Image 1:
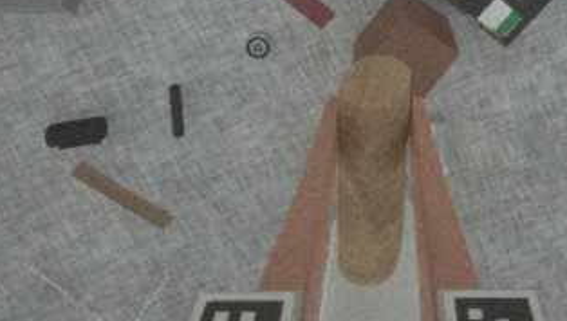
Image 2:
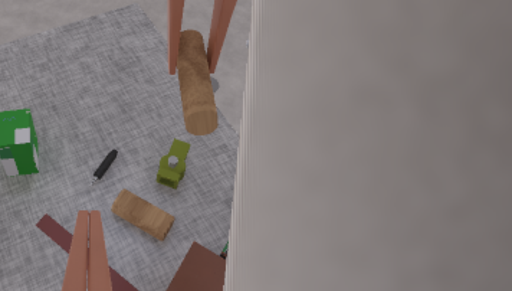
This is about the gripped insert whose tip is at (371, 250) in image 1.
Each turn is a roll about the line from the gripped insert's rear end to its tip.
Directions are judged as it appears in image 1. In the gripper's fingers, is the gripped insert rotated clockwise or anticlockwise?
clockwise
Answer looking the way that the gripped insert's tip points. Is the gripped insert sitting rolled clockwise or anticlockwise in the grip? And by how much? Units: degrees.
11 degrees clockwise
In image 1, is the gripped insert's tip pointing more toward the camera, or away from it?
away
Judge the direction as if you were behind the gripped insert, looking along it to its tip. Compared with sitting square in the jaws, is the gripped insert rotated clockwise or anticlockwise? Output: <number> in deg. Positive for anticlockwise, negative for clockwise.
-11
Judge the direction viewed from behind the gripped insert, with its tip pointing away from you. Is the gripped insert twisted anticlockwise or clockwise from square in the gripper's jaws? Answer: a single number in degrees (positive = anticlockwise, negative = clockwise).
-11
